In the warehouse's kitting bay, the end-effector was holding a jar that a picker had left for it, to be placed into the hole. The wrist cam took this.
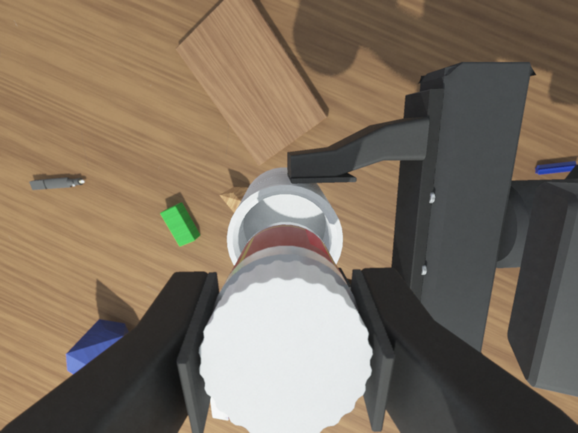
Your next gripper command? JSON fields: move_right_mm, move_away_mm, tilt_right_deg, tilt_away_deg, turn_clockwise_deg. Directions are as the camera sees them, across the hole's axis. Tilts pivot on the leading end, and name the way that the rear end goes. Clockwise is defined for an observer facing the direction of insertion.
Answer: {"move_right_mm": 0.1, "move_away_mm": -4.4, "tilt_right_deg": 0, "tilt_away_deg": 8, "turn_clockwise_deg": 0}
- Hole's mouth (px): (285, 241)
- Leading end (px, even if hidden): (285, 265)
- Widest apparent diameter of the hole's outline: 95 px
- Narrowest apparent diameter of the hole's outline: 89 px
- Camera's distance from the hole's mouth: 13.6 cm
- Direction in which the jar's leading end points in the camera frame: [-0.01, -0.13, 0.99]
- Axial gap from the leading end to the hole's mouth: 14 mm
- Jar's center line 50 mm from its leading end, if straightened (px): (287, 353)
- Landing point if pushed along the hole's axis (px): (285, 251)
